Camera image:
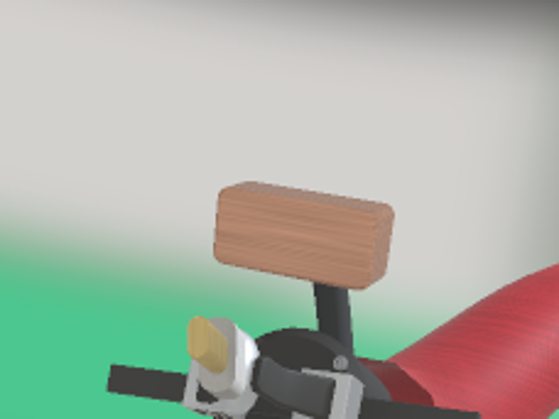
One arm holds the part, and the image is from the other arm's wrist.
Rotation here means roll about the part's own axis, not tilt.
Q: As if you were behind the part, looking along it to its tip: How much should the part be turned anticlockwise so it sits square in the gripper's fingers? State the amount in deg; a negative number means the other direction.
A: 10
